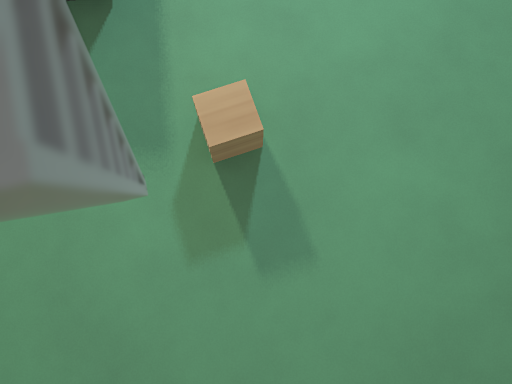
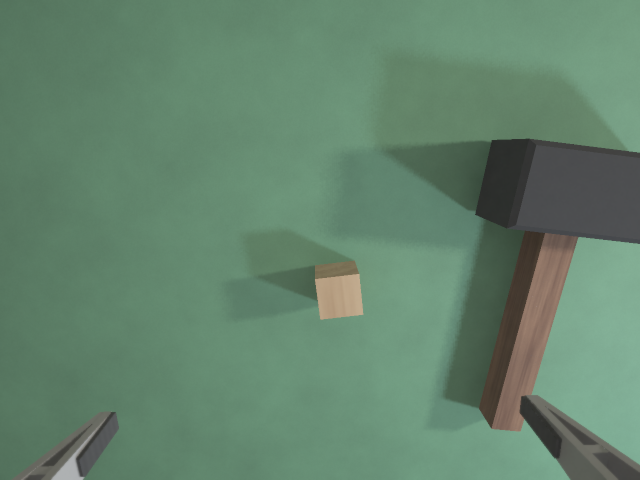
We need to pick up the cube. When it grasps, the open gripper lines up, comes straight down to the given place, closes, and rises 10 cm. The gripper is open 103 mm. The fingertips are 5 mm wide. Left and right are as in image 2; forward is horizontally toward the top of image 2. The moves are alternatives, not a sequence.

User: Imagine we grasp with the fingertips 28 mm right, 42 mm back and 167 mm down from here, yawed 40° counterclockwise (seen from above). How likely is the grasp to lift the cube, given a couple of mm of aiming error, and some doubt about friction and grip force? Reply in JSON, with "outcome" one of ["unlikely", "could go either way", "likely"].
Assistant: {"outcome": "unlikely"}

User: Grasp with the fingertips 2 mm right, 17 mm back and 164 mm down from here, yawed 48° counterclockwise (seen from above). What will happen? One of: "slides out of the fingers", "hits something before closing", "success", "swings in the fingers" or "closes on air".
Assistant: slides out of the fingers

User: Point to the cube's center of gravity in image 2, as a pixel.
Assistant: (338, 288)

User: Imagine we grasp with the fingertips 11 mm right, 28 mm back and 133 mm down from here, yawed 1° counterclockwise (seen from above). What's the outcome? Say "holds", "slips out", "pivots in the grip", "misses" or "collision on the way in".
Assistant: misses

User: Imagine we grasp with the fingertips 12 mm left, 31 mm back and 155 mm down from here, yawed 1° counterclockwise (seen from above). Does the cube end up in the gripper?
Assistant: Yes.

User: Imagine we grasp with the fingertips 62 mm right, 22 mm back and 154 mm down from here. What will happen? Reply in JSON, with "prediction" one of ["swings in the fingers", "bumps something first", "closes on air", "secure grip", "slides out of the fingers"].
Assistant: {"prediction": "bumps something first"}

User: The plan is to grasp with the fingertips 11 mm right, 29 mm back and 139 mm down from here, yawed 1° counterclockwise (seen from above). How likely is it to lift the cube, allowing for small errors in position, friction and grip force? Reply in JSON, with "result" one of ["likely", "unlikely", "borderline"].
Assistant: {"result": "unlikely"}

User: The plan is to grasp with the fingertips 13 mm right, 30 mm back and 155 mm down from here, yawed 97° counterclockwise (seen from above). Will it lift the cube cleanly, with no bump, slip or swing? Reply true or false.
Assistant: true

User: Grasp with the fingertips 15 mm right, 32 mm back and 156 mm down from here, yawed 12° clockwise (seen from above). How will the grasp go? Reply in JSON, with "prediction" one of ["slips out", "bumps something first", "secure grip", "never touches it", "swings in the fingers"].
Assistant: {"prediction": "secure grip"}

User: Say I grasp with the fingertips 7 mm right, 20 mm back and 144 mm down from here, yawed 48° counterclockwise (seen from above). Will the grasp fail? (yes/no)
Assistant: yes

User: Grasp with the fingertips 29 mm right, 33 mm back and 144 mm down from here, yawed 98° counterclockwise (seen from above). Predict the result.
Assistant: It slips out as the fingers close.
